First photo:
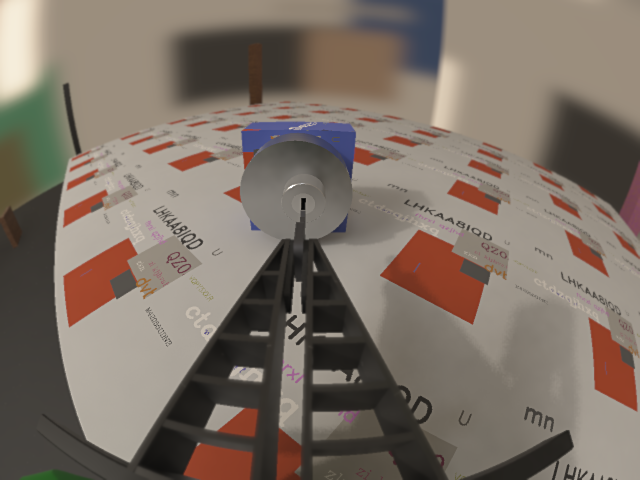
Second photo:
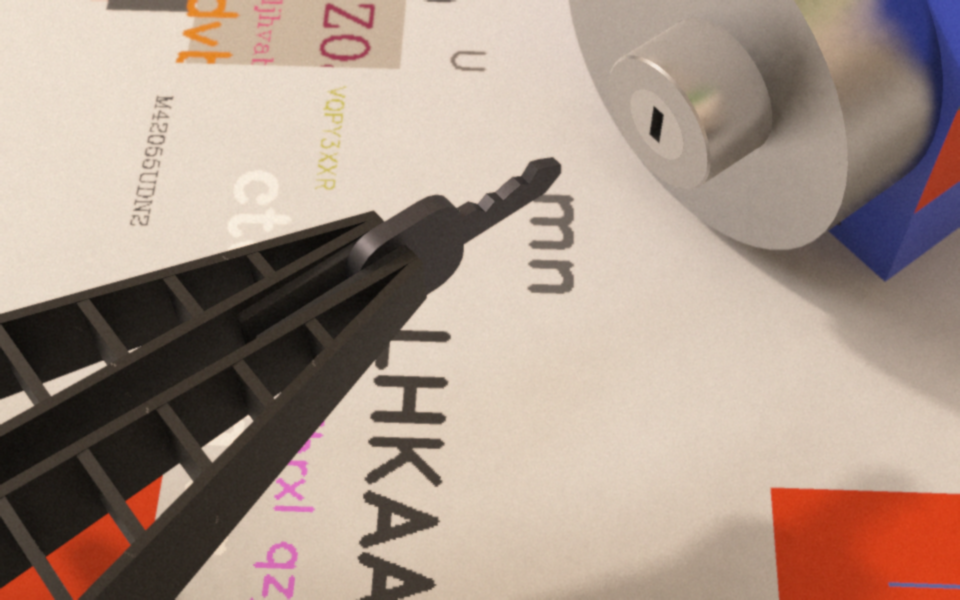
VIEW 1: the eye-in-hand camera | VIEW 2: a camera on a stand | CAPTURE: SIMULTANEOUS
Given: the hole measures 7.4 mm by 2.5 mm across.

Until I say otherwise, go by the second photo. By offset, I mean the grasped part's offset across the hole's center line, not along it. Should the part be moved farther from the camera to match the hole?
Yes
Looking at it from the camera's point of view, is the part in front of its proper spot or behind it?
front
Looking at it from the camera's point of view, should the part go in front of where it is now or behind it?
behind
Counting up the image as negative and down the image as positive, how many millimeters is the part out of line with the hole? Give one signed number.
-3.0 mm
